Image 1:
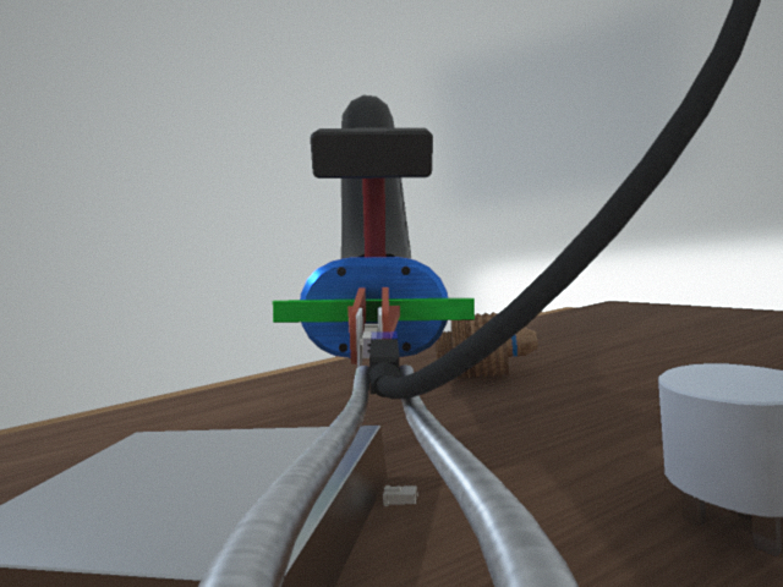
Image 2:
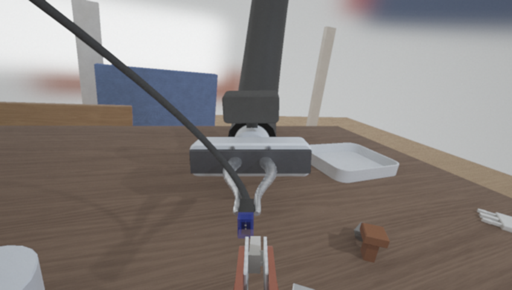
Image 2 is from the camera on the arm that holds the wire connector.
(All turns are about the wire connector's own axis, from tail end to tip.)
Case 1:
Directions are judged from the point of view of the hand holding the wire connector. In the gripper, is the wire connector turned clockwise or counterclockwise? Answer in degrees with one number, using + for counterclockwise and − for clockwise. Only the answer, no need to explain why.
0
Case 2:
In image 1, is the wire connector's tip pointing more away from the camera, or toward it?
Toward
